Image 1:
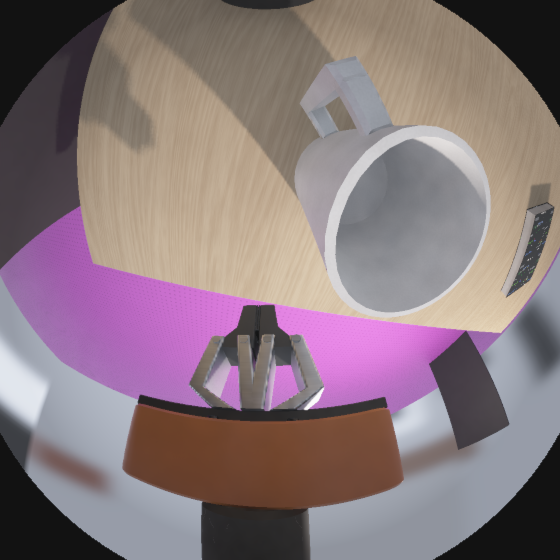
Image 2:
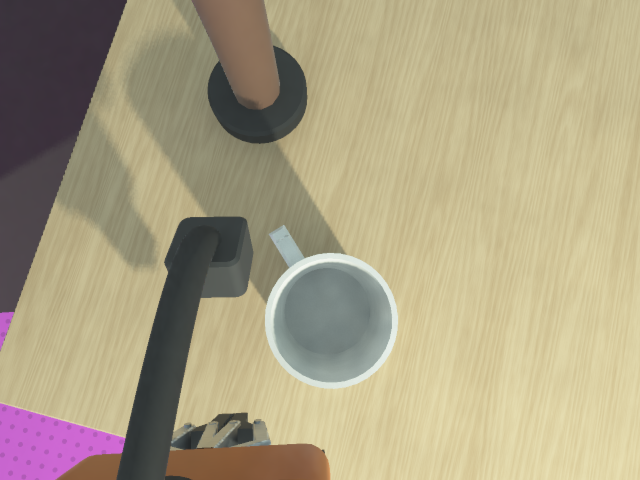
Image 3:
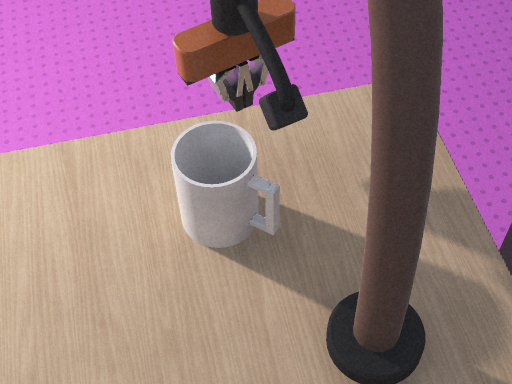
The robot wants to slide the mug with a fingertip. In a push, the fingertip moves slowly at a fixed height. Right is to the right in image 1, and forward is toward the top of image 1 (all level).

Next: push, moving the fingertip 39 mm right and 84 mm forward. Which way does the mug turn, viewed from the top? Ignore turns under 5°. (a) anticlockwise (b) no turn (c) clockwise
c
